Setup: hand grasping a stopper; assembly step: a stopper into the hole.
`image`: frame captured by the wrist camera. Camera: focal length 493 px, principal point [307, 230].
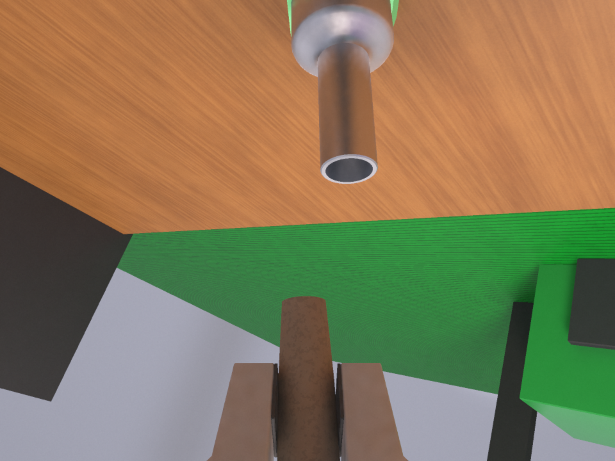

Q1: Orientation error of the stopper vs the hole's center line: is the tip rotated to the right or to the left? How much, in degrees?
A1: Left, 1 deg
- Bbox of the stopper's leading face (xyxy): [281, 296, 325, 307]
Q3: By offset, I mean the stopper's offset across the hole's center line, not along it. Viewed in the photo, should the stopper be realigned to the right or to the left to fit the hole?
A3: Right
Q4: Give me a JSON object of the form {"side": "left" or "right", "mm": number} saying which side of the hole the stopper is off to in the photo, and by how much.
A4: {"side": "left", "mm": 14.0}
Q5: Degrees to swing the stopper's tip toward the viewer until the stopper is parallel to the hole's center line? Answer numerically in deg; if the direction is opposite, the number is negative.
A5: 0
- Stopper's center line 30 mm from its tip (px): [307, 422]
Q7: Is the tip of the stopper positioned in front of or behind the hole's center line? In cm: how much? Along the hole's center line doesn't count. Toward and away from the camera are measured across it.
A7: In front, 0.19 cm
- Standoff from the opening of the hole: 4.08 cm
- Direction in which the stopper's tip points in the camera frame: [-0.03, -0.92, 0.39]
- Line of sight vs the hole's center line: 60 deg
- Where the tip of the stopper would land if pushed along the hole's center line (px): [302, 169]
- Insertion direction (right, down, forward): [-0.01, -0.92, 0.39]
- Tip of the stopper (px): [303, 302]
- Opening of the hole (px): [349, 170]
